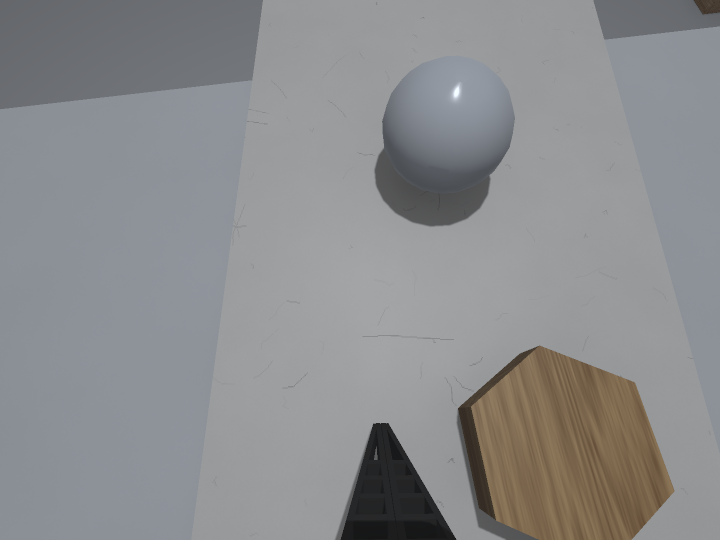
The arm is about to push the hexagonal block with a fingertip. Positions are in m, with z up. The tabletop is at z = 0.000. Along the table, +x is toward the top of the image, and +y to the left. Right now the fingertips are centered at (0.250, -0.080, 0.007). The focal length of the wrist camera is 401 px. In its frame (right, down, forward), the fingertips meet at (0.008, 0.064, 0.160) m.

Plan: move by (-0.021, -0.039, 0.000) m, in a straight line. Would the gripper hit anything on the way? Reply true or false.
true

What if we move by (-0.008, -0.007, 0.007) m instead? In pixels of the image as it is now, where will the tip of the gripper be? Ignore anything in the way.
(401, 452)
